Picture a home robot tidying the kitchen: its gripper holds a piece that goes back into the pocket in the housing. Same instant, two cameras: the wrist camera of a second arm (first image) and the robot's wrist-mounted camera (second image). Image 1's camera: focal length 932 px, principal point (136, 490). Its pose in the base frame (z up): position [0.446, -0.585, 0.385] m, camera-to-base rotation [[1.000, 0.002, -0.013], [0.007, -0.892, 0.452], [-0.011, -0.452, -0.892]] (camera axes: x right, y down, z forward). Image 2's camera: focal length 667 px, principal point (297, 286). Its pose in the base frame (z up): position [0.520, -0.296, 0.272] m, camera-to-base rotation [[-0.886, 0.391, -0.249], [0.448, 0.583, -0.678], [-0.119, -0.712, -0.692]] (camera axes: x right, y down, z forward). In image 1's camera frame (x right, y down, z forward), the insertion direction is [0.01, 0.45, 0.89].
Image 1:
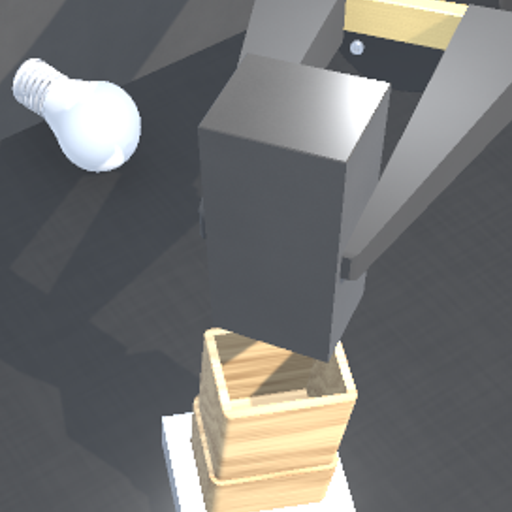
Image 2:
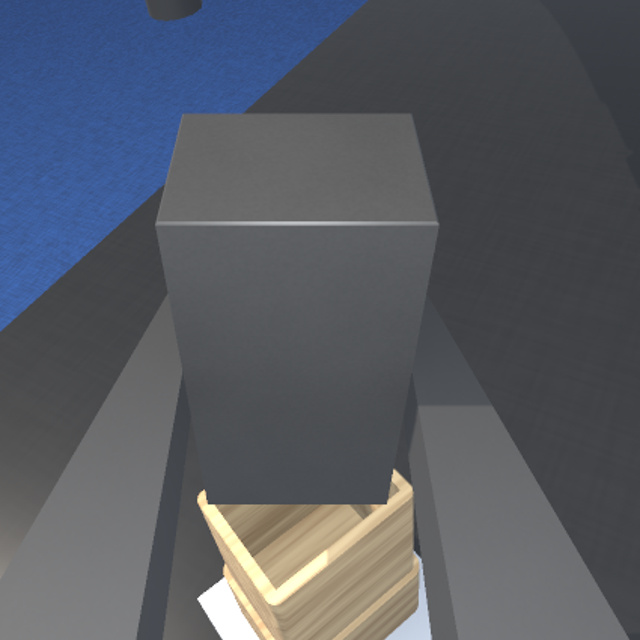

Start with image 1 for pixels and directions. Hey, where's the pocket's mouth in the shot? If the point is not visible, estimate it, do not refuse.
(279, 363)

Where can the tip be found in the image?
(288, 310)

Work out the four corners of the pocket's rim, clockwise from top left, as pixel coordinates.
(213, 335), (324, 319), (347, 392), (232, 409)

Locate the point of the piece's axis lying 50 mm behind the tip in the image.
(291, 198)

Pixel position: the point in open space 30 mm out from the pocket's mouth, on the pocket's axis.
(290, 312)

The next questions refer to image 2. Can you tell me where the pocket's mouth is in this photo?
(303, 494)

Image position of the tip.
(297, 445)

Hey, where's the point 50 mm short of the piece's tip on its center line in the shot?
(297, 303)

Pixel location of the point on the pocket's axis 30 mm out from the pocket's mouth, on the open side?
(289, 434)

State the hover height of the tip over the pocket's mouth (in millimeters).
28.0 mm

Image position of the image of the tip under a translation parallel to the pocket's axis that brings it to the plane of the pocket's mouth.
(309, 500)

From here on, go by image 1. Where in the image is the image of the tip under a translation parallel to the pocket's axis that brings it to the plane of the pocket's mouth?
(277, 357)

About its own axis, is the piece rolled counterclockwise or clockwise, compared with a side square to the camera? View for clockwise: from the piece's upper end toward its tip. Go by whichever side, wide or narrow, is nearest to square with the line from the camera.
clockwise

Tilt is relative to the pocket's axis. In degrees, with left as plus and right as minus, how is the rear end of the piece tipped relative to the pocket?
+7°

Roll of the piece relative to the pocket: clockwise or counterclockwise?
clockwise

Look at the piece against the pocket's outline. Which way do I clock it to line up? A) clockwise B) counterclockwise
B

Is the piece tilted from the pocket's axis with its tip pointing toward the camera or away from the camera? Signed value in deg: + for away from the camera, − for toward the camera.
-1

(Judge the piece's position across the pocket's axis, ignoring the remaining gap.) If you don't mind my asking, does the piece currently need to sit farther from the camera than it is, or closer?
closer

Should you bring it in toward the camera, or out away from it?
In toward the camera

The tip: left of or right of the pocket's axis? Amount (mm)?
left, 1.1 mm

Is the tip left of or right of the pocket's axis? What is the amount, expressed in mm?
left, 1.1 mm
